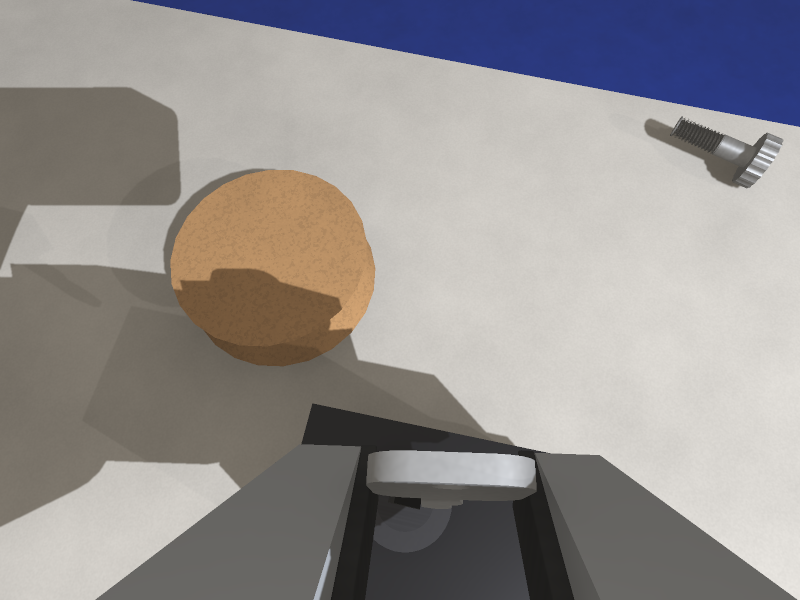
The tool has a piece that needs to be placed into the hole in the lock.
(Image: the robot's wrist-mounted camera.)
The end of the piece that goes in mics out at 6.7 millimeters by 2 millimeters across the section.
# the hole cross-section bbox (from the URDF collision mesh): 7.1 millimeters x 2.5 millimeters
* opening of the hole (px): [404, 500]
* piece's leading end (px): [440, 502]
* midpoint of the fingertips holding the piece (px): [445, 474]
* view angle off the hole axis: 2°
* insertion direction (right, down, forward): [0.04, 0.37, 0.93]
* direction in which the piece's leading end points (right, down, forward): [0.04, 0.44, 0.90]
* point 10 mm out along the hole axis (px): [403, 499]
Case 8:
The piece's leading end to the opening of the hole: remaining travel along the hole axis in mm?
Hard to tell from nearly end-on: probably 13 to 26 mm. A side view would settle it.
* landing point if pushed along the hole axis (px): [436, 503]
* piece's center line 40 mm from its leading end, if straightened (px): [453, 500]
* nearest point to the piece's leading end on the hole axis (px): [401, 498]
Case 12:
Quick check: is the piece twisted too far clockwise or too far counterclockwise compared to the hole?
counterclockwise
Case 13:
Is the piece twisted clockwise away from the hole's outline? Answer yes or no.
No
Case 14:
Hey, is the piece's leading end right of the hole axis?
yes
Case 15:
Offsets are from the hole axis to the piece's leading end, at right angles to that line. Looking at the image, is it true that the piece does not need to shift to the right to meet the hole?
Yes
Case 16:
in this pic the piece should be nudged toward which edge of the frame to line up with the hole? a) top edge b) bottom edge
a
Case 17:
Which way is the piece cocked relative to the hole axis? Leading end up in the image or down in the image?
down
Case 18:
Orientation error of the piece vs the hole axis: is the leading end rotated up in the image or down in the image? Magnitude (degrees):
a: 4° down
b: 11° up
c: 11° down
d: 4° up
a
